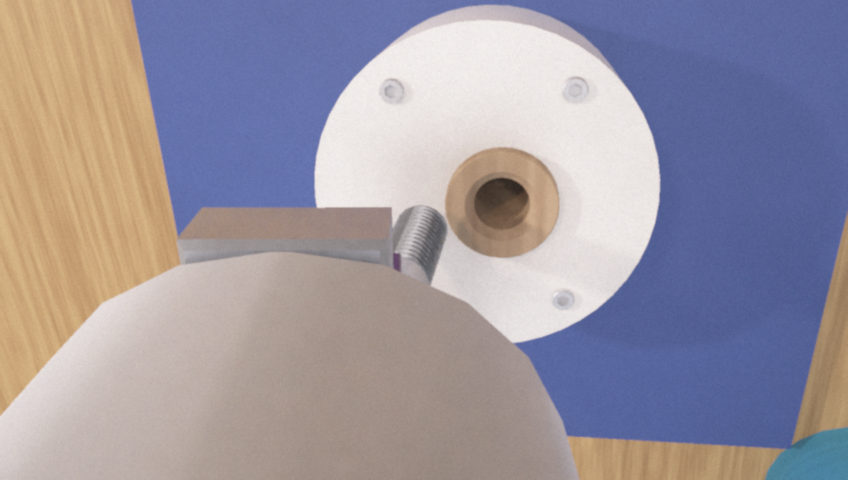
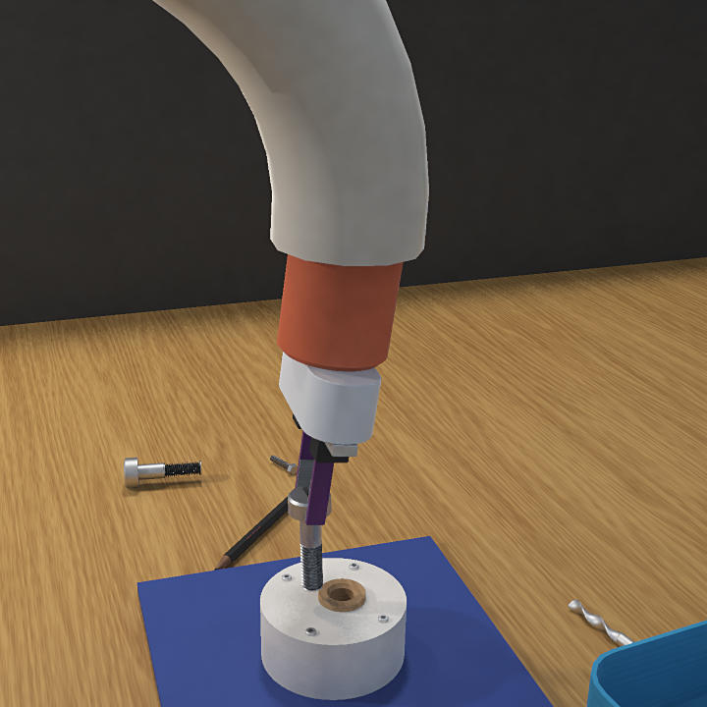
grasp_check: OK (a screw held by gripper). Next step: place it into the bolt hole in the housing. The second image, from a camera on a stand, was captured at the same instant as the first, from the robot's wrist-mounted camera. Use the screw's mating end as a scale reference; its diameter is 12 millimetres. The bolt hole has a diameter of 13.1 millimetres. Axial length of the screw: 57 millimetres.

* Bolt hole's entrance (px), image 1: [501, 207]
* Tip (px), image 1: [421, 228]
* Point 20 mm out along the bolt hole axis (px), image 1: [499, 242]
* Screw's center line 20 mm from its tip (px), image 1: [405, 266]
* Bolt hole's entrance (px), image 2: [342, 591]
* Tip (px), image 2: [312, 586]
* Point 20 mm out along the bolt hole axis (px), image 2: [342, 561]
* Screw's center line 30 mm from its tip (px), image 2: [310, 538]
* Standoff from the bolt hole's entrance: 9 mm
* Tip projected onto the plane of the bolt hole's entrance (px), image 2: [312, 599]
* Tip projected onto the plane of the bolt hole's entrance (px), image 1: [426, 214]

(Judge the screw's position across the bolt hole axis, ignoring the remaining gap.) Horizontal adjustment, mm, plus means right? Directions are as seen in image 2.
16 mm

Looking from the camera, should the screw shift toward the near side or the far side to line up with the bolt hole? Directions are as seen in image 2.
Far side

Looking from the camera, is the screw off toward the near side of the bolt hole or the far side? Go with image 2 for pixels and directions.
Near side

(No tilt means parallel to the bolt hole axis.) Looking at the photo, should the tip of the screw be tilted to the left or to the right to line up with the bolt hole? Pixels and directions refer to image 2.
To the left.
